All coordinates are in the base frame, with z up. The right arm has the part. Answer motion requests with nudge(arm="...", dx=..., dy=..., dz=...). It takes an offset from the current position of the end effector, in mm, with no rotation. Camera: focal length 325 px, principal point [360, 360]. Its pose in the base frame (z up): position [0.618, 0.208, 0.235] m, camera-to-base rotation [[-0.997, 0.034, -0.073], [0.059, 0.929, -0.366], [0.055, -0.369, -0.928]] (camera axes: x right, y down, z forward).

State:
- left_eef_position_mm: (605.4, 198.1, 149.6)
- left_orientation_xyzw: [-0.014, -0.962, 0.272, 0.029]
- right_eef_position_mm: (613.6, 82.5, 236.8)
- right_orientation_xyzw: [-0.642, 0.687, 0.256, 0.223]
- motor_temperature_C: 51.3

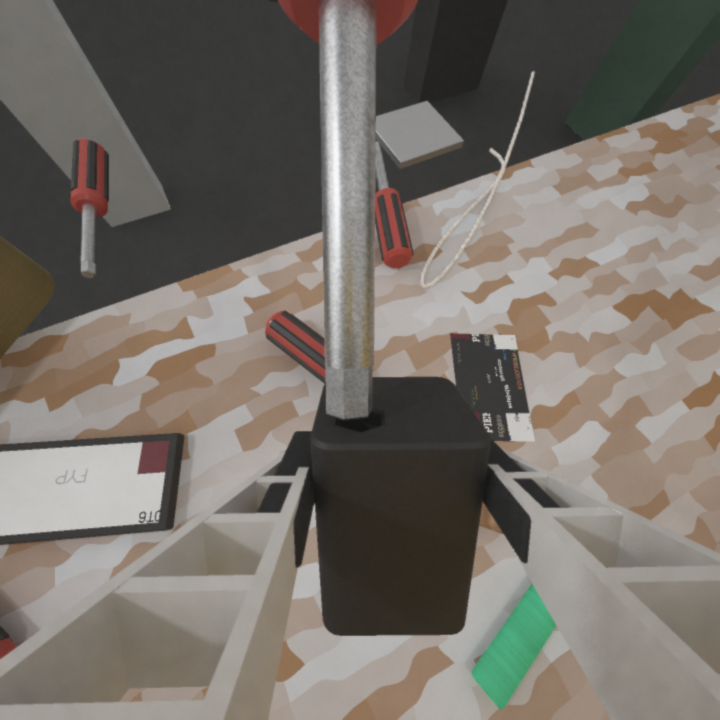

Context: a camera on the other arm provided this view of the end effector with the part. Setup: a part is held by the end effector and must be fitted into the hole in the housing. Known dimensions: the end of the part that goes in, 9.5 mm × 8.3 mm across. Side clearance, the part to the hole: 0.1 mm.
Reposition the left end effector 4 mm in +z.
nudge(arm="left", dx=0.0, dy=0.0, dz=4.0)
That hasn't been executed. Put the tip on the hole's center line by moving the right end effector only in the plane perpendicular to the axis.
nudge(arm="right", dx=-2.1, dy=0.1, dz=0.2)
